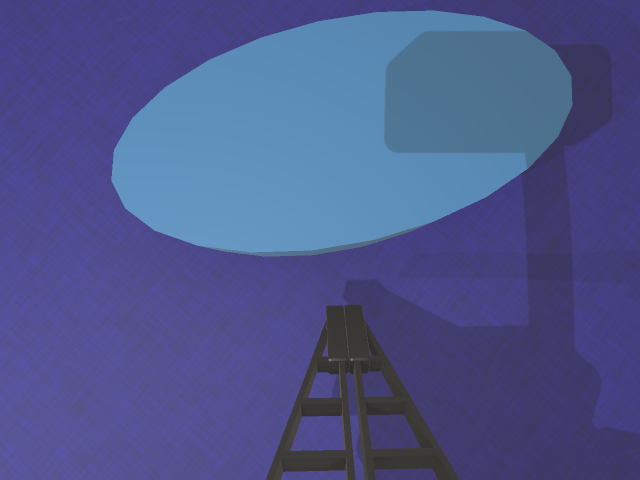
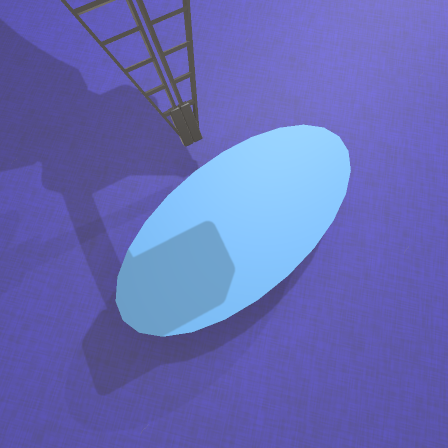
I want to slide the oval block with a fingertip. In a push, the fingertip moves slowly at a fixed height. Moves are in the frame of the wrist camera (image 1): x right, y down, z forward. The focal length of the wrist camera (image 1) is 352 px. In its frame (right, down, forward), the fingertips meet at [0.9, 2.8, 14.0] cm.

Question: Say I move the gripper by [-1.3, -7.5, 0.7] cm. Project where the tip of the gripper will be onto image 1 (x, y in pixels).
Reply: [310, 127]

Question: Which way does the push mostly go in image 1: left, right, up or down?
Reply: up

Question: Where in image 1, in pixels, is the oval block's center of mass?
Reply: [342, 144]

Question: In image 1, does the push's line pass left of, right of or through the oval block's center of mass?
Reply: Left of it

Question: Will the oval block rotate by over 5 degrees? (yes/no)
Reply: yes

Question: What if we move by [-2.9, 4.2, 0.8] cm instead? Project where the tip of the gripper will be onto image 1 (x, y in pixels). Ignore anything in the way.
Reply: [272, 407]

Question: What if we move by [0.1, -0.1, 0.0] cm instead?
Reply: [347, 310]

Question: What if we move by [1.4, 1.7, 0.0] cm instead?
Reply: [378, 353]

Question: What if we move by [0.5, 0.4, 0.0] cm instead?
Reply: [355, 321]
